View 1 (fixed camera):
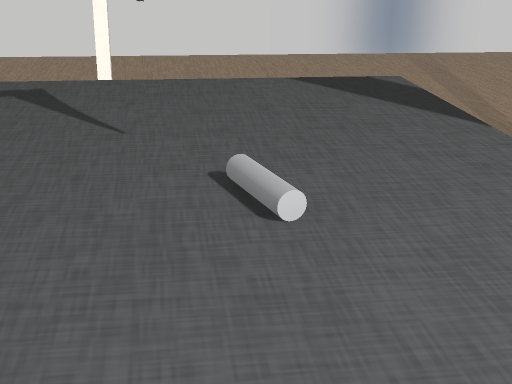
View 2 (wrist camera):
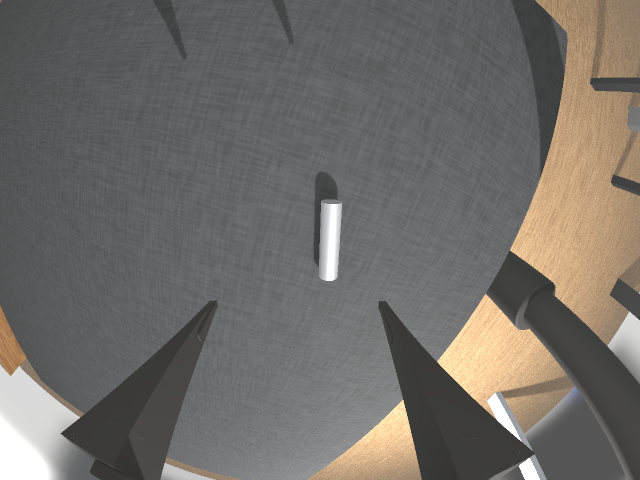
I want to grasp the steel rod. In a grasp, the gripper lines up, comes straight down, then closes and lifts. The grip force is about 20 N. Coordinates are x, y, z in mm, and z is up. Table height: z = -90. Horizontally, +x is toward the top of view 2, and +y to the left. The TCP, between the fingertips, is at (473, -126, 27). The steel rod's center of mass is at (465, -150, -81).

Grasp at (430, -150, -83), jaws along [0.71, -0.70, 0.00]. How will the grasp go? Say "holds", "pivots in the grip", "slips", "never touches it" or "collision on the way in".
slips
